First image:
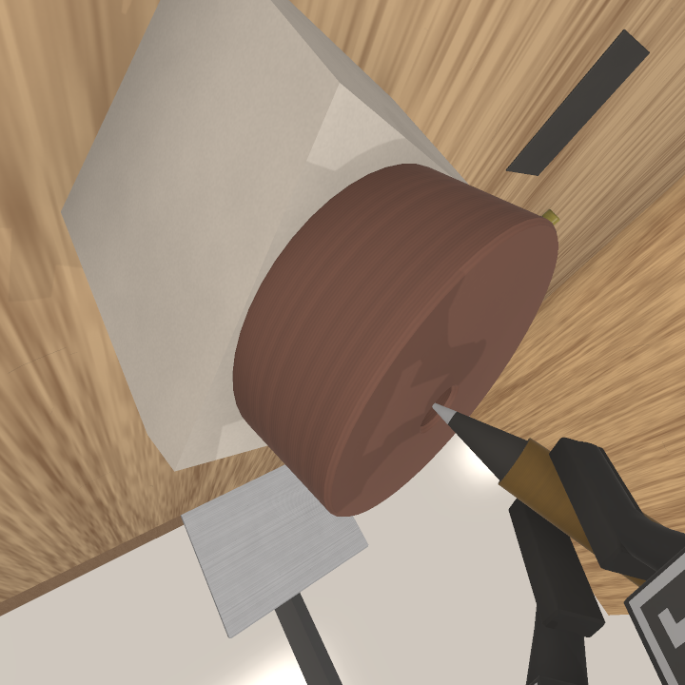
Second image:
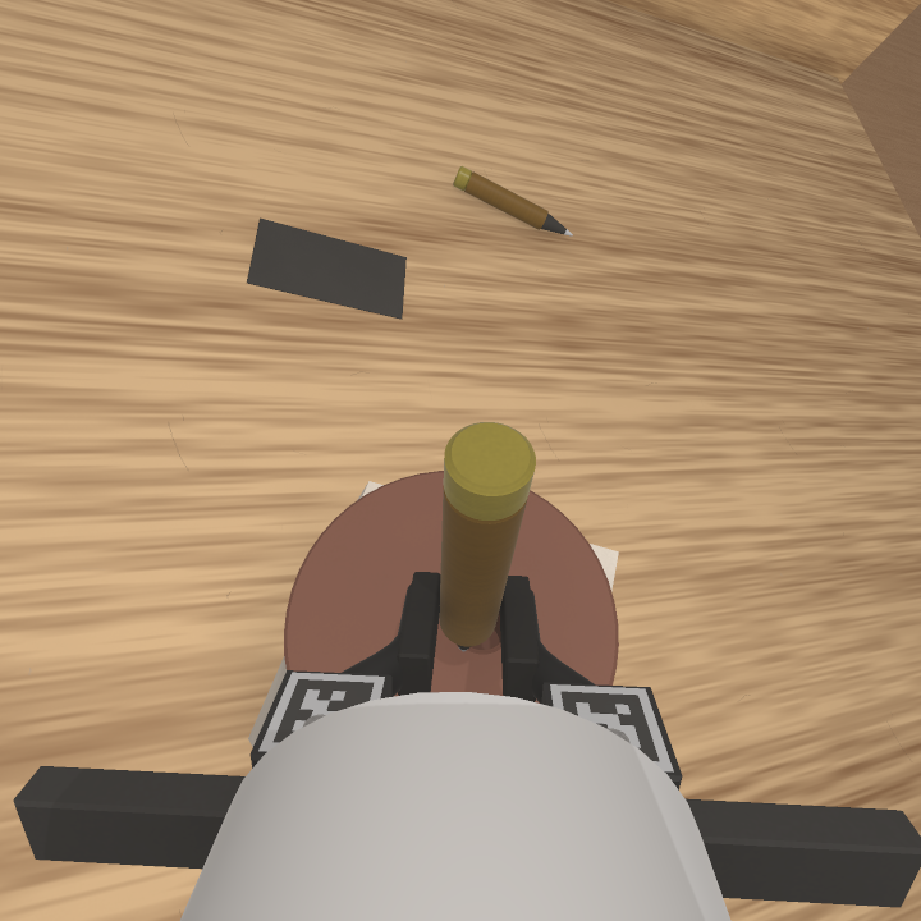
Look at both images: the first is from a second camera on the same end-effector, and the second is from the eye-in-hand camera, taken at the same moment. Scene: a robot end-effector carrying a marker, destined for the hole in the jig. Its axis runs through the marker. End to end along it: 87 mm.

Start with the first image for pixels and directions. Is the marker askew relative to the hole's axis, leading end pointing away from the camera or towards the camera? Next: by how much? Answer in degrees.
6.4° towards

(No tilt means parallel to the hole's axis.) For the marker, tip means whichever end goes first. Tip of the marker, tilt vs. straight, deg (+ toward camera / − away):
6.4°

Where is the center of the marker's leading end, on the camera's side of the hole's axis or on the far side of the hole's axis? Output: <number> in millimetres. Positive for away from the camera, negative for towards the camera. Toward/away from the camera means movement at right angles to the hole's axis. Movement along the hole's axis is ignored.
-8.7

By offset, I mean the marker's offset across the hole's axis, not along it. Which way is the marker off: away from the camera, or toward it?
toward
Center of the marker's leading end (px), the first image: [433, 405]
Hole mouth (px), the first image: [439, 409]
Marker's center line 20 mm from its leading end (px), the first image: [504, 454]
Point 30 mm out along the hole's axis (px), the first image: [539, 486]
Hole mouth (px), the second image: [482, 622]
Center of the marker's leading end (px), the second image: [463, 649]
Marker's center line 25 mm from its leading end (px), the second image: [468, 614]
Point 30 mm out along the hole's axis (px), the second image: [488, 591]
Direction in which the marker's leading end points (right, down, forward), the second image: [-0.04, 0.59, 0.81]
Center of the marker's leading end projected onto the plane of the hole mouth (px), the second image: [463, 649]
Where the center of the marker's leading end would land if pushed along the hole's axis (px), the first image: [432, 404]

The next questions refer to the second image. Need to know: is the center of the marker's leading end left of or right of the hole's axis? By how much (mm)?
5.2 mm left

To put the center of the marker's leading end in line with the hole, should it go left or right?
Right

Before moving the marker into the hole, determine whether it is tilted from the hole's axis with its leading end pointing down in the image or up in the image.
Down
